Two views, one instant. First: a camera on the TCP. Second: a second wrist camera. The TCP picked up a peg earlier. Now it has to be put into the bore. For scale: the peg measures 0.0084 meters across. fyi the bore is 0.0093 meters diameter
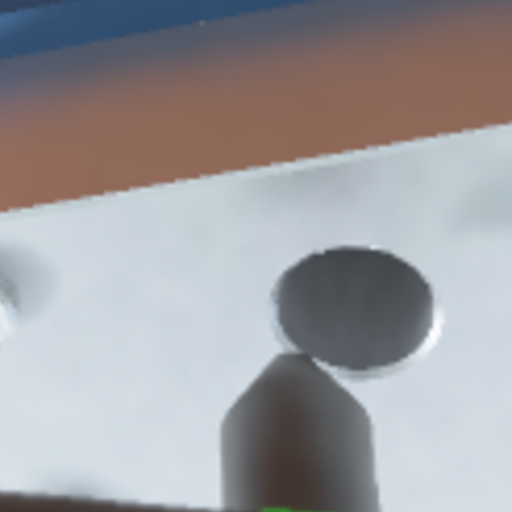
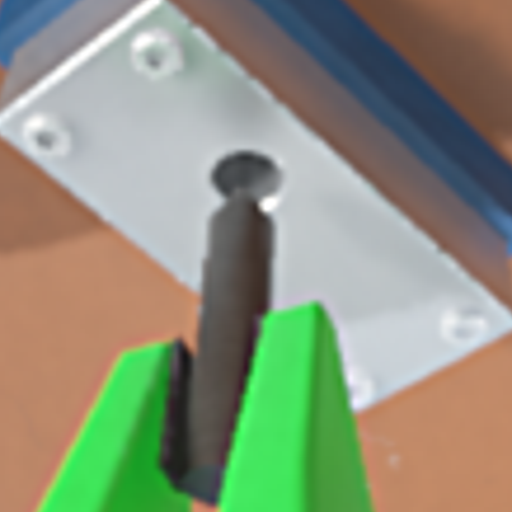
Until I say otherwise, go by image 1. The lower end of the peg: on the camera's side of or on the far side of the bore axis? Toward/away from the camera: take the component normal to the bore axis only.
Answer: camera's side
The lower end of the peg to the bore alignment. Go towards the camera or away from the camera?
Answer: away
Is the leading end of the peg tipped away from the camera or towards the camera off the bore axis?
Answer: towards
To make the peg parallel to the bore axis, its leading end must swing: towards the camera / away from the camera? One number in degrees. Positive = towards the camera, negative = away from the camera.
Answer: -3
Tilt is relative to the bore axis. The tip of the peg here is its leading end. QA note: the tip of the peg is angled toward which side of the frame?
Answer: Left
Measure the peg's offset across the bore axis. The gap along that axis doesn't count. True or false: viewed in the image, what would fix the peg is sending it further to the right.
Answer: True
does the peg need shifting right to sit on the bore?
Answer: yes
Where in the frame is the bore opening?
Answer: (355, 314)
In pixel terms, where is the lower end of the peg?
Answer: (291, 367)
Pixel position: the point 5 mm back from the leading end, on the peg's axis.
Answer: (295, 434)
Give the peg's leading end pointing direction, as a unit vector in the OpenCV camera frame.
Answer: [-0.03, -0.57, 0.82]
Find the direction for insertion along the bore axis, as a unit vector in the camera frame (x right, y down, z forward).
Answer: [0.08, -0.52, 0.85]
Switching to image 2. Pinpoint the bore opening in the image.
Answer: (246, 181)
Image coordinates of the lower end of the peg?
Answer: (244, 194)
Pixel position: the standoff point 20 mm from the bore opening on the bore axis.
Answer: (238, 298)
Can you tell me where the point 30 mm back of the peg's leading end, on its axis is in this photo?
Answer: (228, 417)
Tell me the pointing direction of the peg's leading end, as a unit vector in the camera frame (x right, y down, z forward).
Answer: [0.08, -0.62, 0.78]
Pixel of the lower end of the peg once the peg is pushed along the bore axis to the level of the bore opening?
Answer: (246, 158)
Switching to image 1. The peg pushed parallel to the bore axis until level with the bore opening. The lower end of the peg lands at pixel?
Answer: (298, 289)
